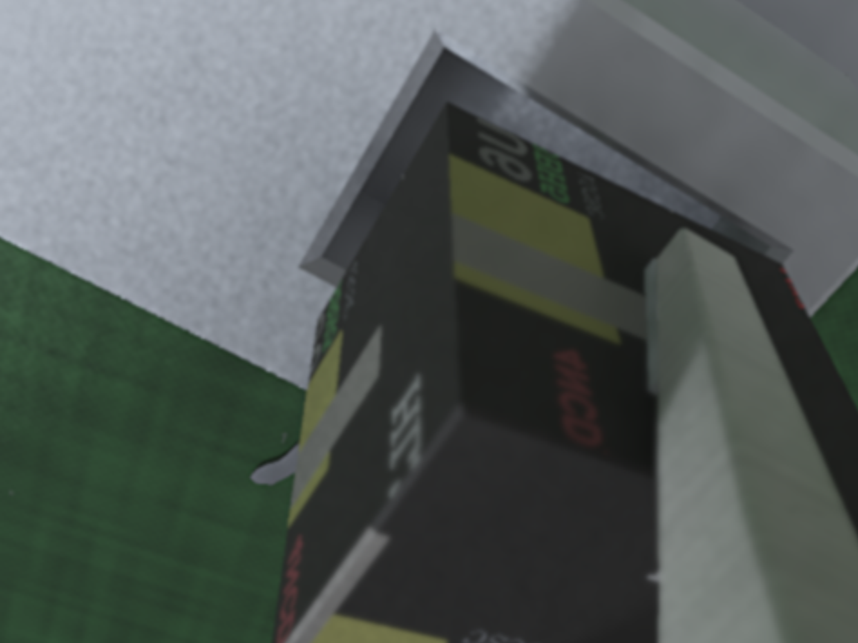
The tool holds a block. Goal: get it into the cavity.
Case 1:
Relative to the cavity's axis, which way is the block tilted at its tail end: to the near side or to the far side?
Far side

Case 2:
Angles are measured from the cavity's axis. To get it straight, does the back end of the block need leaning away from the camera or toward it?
Toward the camera

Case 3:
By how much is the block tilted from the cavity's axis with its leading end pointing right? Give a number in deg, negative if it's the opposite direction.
-11

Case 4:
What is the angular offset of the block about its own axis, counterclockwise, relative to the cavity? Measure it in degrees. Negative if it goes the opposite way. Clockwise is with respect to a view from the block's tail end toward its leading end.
1

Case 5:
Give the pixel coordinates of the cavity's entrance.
(541, 259)

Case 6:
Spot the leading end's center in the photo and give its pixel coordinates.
(553, 289)

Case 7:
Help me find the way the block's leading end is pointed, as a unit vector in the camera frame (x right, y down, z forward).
[-0.13, -0.58, 0.81]

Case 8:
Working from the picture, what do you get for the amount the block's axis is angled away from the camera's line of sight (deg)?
39 deg

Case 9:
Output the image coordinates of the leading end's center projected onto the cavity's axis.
(536, 288)

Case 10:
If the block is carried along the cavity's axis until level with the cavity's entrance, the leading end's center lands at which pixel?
(557, 259)

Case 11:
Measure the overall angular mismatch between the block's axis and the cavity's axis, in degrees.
12 deg
